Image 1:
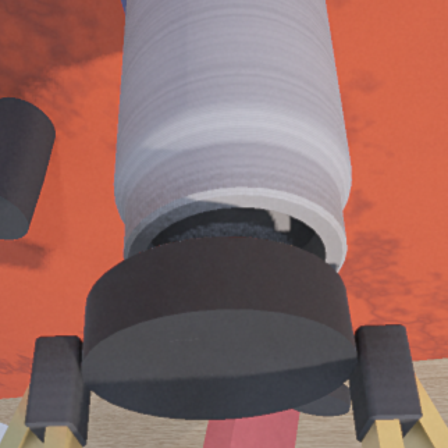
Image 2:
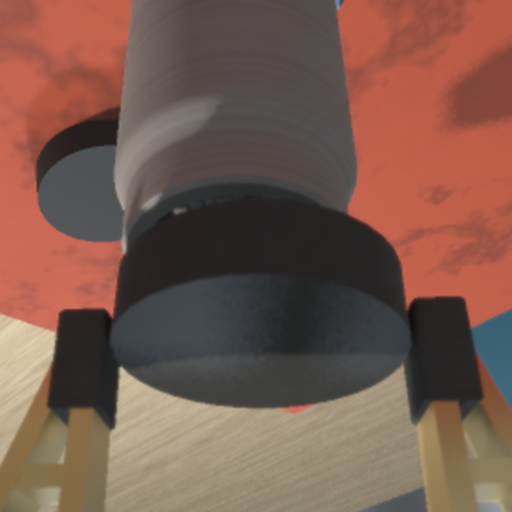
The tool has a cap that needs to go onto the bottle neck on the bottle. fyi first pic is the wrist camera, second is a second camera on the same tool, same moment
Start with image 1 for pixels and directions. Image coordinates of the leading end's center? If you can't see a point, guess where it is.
(214, 313)

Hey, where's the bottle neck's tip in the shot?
(233, 266)

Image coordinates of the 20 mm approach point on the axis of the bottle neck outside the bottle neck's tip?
(237, 363)

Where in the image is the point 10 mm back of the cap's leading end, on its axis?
(216, 362)

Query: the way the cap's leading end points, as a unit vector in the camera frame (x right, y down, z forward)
[-0.01, -0.90, 0.43]

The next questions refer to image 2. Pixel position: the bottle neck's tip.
(235, 256)

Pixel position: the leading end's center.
(257, 288)

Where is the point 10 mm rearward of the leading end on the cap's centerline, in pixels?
(257, 340)

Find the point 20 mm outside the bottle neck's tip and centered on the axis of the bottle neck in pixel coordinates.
(237, 356)

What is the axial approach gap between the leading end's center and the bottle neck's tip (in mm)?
8 mm

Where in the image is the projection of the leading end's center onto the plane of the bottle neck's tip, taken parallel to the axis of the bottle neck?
(256, 247)

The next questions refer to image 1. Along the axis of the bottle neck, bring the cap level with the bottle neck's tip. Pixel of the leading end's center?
(213, 274)

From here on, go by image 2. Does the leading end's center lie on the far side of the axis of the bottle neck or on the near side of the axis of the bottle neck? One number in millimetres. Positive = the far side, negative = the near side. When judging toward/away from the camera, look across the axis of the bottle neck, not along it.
-3

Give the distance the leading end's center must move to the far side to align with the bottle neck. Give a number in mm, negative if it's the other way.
+3

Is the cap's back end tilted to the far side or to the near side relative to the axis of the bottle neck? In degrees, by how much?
0 degrees

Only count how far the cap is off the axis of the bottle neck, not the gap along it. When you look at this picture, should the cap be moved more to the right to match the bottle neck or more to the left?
left

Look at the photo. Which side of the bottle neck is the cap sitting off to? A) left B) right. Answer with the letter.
B

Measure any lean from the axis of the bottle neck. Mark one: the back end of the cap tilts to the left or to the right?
left

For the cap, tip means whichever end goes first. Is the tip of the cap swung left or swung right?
It's swung right.

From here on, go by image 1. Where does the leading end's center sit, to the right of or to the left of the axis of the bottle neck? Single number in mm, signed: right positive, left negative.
-4
